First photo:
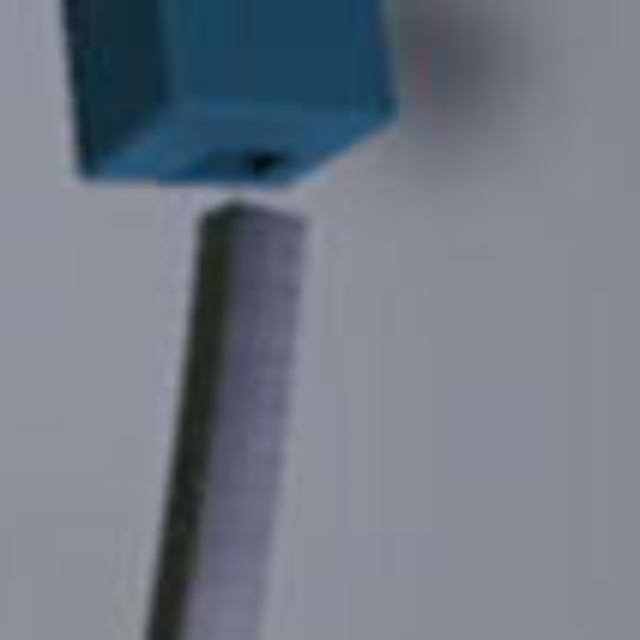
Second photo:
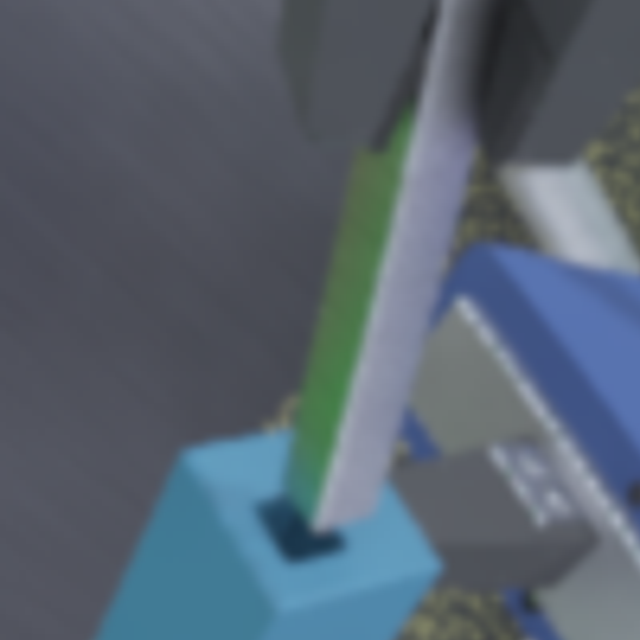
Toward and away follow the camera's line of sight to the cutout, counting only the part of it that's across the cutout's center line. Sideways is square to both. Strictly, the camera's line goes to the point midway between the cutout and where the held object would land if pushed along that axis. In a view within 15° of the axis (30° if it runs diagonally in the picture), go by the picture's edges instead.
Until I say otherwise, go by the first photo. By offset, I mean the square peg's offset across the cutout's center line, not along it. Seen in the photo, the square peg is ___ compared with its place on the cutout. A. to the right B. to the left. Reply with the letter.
A
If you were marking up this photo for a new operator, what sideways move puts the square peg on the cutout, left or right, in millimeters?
Left, 1 mm
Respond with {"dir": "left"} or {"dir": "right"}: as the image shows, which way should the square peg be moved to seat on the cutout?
{"dir": "left"}
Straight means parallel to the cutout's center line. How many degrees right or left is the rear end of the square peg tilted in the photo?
10.6° left.
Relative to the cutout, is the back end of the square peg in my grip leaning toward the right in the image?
No
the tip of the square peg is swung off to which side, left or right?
right
